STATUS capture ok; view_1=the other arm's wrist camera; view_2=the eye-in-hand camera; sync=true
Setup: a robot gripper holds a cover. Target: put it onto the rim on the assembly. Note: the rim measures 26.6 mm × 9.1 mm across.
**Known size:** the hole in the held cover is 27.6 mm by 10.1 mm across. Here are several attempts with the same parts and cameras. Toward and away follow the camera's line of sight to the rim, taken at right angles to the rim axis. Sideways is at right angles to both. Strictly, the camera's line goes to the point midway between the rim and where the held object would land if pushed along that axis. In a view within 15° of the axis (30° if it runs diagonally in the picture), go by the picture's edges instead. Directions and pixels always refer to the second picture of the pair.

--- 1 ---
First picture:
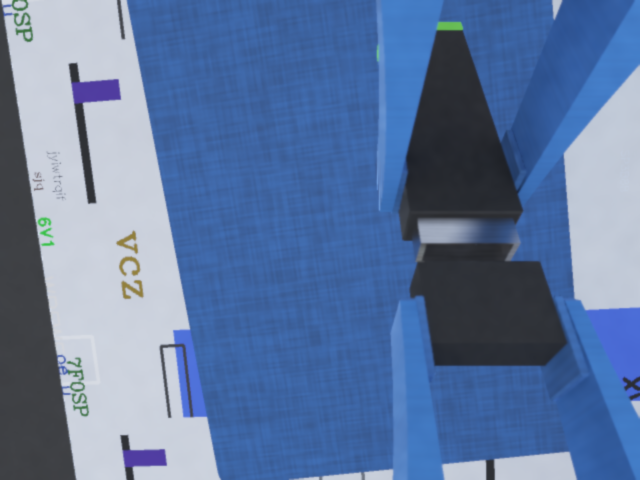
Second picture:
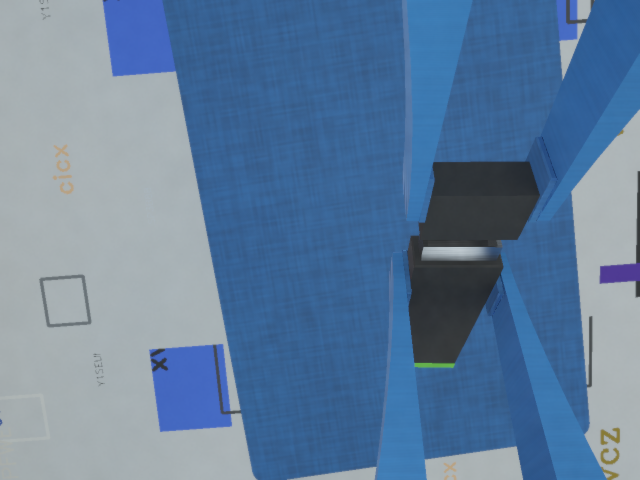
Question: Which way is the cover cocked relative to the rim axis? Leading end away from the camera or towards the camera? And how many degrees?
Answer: 0°
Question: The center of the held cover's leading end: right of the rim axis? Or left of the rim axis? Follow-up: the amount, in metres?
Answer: 0.000 m
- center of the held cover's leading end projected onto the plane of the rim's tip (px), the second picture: [461, 236]

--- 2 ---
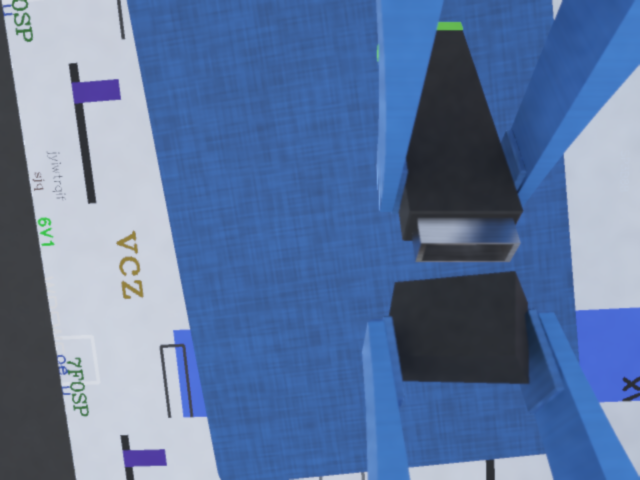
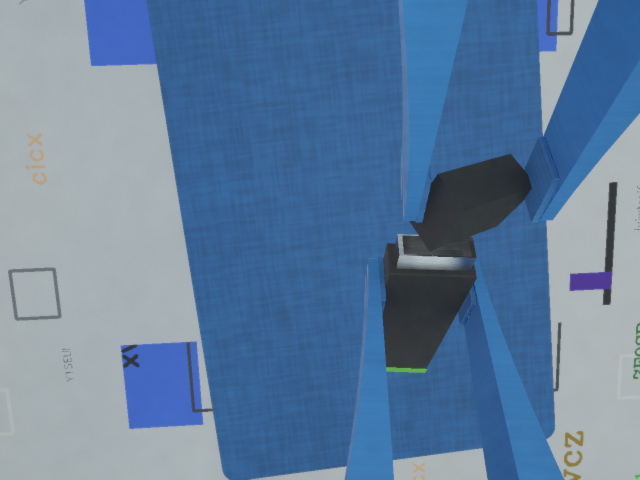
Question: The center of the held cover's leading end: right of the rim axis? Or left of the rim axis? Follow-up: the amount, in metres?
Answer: right, 0.002 m
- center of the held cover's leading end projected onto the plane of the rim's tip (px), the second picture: [445, 240]

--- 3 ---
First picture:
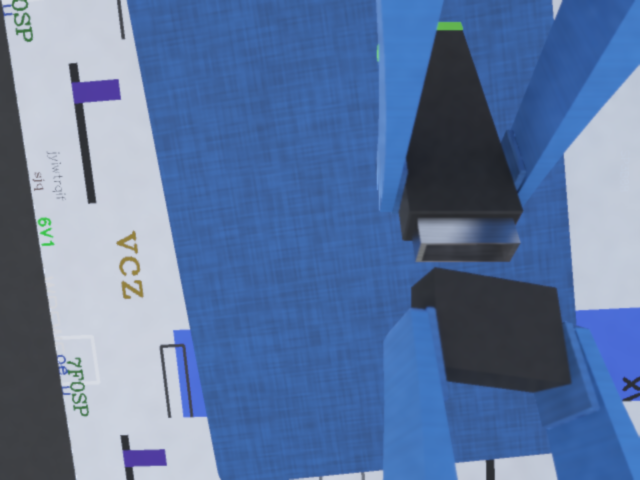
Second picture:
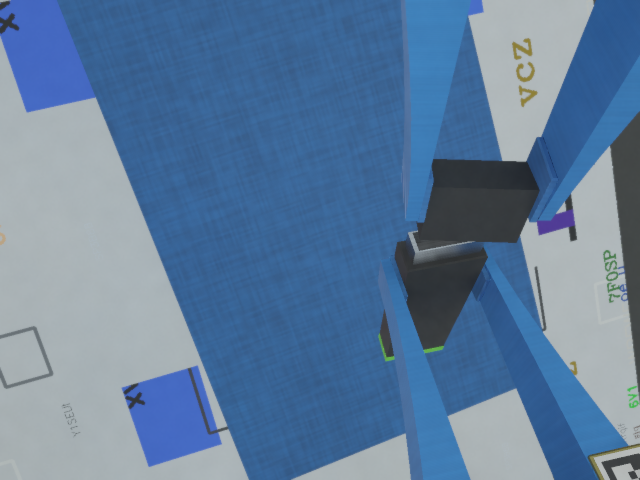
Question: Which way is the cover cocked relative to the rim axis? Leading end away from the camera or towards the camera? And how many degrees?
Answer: towards, 11°
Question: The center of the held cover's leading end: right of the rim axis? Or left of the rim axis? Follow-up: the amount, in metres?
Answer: right, 0.004 m
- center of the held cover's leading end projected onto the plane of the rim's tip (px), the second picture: [454, 250]

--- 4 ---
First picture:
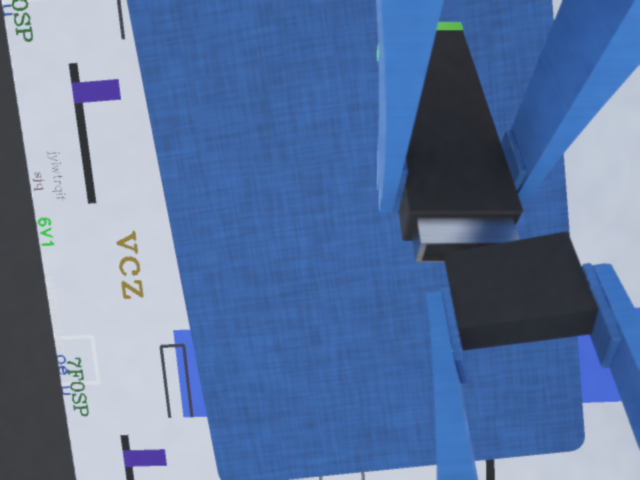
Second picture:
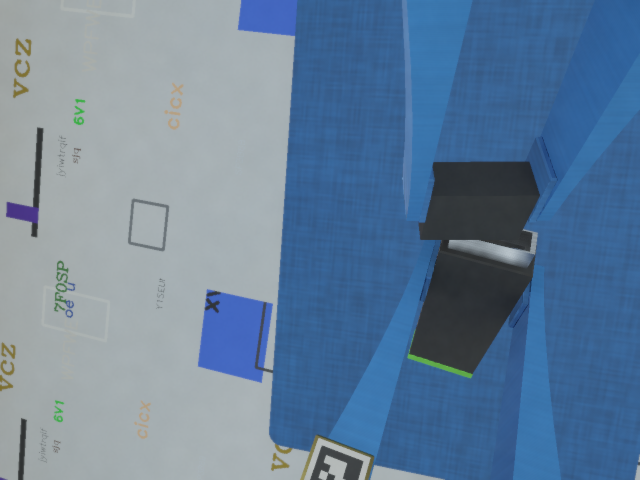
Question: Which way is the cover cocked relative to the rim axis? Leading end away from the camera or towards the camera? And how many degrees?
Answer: 0°
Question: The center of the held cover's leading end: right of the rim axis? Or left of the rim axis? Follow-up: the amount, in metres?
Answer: left, 0.010 m
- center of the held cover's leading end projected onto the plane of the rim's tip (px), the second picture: [464, 226]

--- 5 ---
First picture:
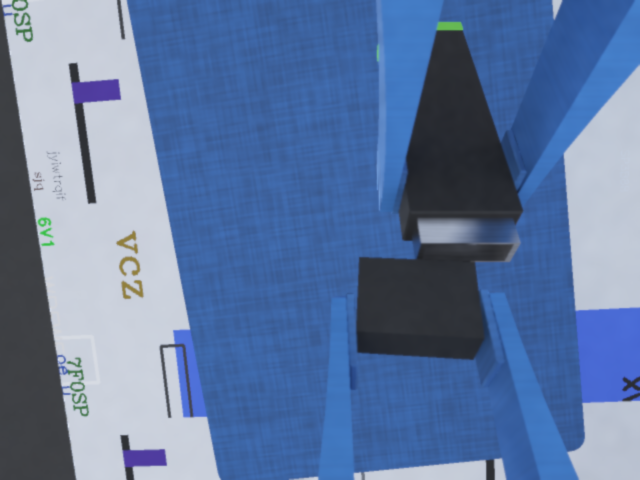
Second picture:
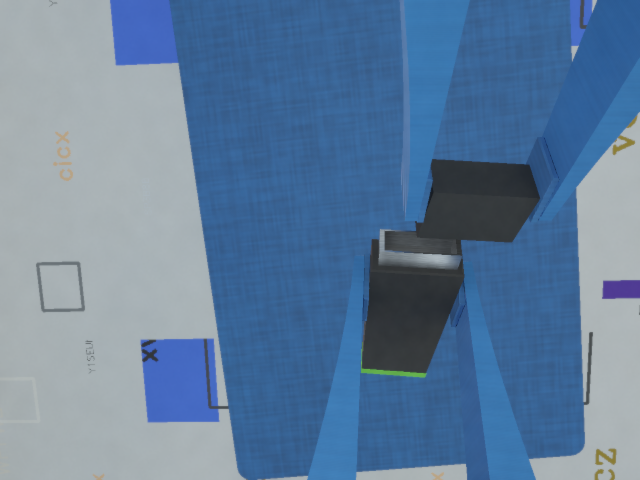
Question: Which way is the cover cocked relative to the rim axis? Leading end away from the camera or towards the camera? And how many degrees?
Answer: towards, 2°
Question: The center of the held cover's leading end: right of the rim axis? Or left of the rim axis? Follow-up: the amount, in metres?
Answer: right, 0.011 m
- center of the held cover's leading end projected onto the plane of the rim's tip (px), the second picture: [460, 226]
